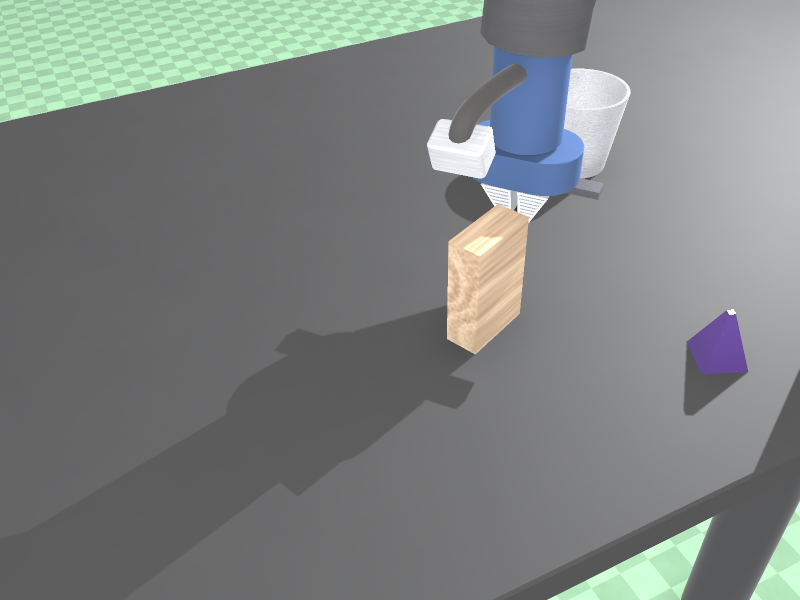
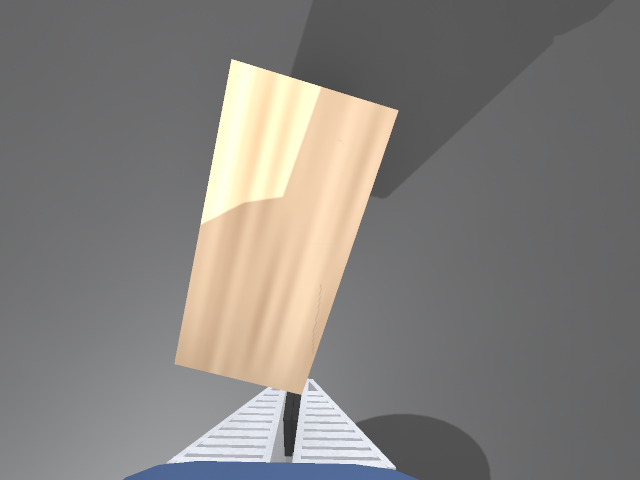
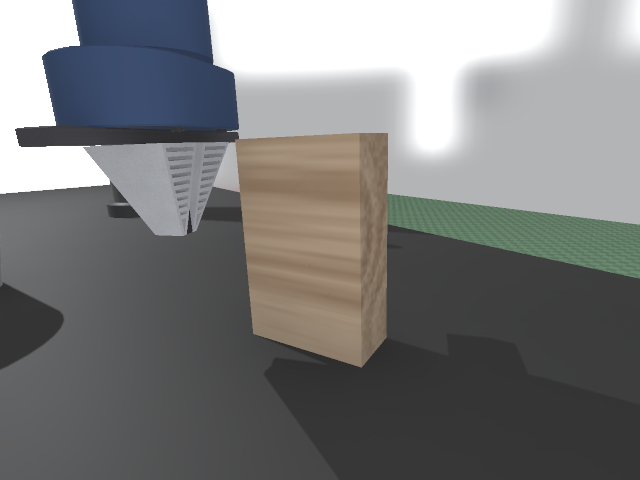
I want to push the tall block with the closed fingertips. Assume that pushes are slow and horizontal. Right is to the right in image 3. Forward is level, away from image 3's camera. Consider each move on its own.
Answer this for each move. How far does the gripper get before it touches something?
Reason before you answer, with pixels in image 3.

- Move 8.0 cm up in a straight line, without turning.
Path of the gripper's tip: [176, 232] to [151, 55]
Height above the table: 4.8 cm to 12.8 cm
Nothing is in the way.
Answer: All the way

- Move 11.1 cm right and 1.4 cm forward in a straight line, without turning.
Path of the gripper's tip: [176, 232] to [394, 218]
Height above the table: 4.8 cm to 4.8 cm
After 2.2 cm, a finger hits the tall block at [235, 140].
Answer: About 2.2 cm

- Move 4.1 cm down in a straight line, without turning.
Path of the gripper's tip: [176, 232] to [187, 308]
Height above the table: 4.8 cm to 0.7 cm
Nothing is in the way.
Answer: All the way
